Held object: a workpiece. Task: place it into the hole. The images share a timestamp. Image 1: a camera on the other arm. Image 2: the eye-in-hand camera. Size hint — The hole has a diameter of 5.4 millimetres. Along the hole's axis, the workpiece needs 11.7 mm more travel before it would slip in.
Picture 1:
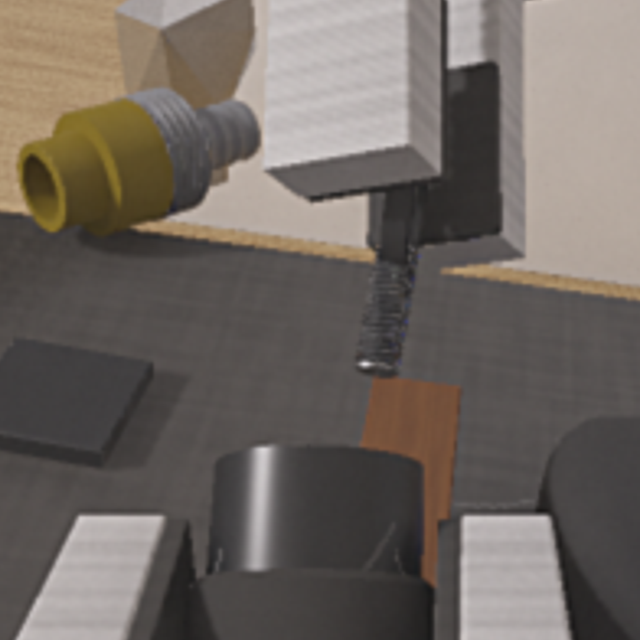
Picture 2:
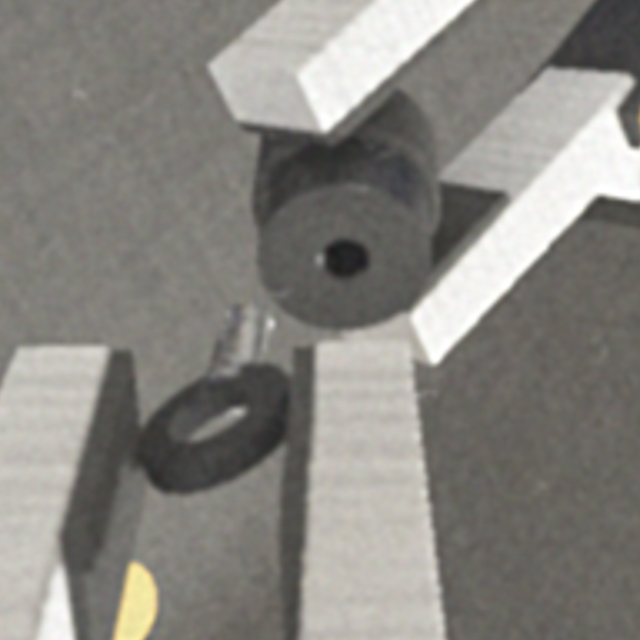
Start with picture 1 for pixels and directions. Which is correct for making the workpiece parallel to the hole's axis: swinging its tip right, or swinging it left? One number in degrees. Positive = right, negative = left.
8

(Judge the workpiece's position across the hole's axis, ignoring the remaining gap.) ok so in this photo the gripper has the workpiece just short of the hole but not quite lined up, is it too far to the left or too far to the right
too far to the right

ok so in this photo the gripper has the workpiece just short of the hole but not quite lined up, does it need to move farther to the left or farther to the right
farther to the left

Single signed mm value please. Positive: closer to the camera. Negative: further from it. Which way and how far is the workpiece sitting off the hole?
-8.4
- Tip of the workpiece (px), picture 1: (376, 371)
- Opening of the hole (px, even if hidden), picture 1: (320, 467)
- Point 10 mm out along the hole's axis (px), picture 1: (325, 365)
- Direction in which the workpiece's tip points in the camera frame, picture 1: [-0.14, 0.91, -0.40]
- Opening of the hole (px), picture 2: (344, 260)
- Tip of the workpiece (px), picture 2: (248, 319)
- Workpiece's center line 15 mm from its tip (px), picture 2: (224, 400)
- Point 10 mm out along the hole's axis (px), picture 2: (342, 314)
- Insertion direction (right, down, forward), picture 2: [-0.04, -0.41, 0.91]
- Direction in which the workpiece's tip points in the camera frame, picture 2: [0.01, -0.29, 0.96]
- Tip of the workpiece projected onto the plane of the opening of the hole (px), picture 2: (257, 254)
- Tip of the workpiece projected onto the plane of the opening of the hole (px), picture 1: (372, 484)
